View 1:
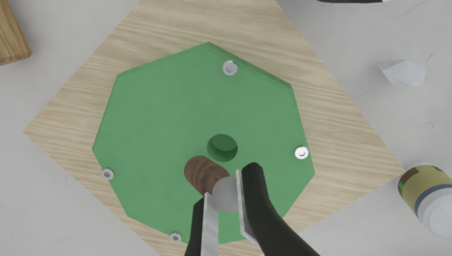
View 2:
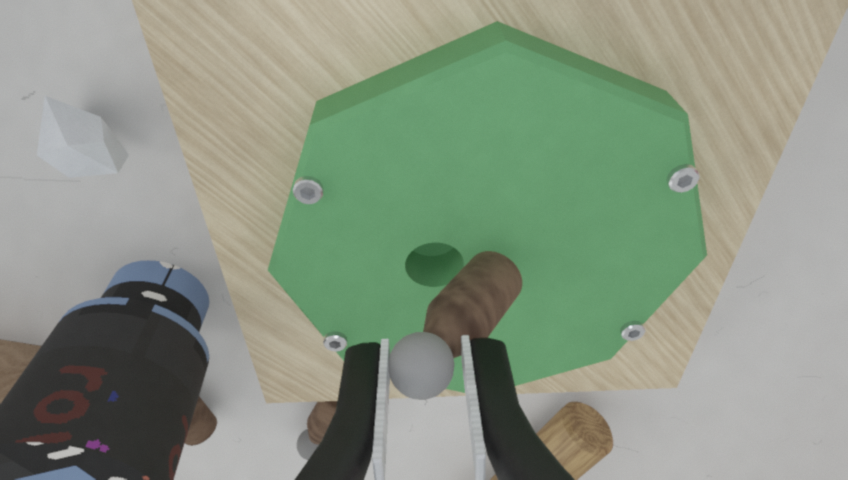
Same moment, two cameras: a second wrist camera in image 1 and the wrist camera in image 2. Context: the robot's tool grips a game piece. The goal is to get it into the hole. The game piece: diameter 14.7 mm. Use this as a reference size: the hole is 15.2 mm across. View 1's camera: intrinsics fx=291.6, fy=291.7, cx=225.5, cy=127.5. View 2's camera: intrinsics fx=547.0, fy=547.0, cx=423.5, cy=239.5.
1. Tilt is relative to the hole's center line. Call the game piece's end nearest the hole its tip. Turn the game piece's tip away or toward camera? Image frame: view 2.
toward

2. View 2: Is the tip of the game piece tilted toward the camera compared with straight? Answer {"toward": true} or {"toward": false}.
{"toward": false}

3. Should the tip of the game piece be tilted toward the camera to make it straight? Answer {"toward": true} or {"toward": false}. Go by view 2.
{"toward": true}

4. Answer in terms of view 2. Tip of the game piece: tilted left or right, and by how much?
Right by 30°

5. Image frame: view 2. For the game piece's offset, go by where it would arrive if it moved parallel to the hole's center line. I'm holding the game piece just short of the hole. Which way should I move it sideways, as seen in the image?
Left.
